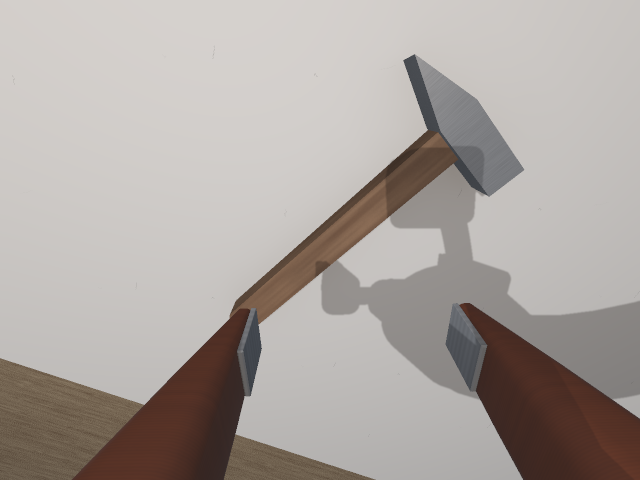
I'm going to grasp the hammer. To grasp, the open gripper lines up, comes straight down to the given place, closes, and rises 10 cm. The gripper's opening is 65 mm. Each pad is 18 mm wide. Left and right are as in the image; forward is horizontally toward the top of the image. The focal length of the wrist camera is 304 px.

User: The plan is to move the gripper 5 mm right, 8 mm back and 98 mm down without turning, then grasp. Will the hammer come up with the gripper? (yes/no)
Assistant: no
